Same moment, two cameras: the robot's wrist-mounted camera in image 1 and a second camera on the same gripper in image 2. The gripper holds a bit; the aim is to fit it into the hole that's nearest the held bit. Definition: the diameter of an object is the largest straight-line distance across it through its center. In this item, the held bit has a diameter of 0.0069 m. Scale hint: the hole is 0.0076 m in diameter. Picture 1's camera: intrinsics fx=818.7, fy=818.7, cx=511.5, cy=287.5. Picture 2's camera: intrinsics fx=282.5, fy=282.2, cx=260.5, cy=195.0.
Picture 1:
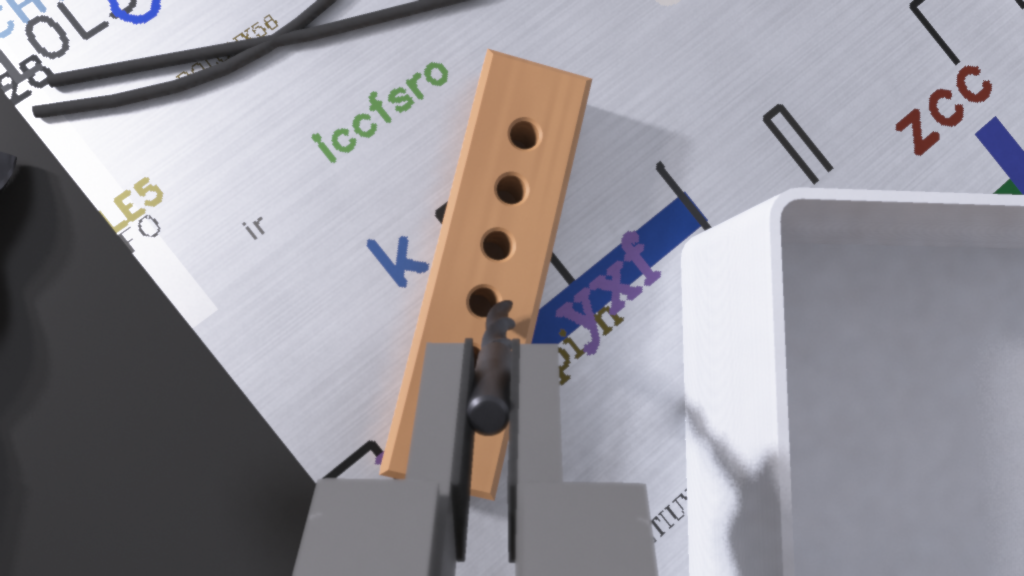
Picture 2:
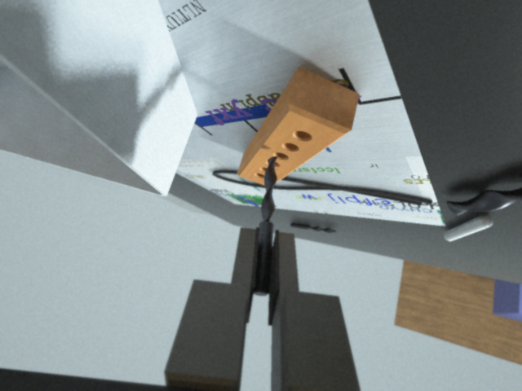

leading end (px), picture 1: (502, 310)
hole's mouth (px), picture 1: (484, 302)
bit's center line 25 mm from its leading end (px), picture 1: (498, 338)
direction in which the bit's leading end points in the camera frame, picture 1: [0.02, -0.21, 0.98]
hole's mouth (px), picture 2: (280, 156)
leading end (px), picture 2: (272, 159)
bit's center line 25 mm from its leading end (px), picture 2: (269, 197)
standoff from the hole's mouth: 3.9 mm
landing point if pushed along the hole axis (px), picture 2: (274, 152)
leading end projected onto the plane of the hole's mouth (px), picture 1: (500, 312)
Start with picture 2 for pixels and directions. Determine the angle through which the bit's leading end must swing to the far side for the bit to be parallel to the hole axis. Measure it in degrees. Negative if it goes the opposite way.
-19
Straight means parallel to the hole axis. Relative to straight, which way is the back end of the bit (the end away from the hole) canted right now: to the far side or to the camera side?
Camera side
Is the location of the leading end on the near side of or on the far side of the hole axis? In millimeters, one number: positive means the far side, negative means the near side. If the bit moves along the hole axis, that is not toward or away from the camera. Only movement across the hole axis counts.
-2.4
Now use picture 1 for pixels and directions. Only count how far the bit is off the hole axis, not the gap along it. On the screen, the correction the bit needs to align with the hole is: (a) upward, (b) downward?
(a) upward
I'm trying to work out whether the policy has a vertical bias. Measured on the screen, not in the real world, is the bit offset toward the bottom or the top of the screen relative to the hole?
Bottom
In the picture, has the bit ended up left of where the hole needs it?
No
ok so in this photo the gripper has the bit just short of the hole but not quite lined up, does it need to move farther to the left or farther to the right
farther to the left
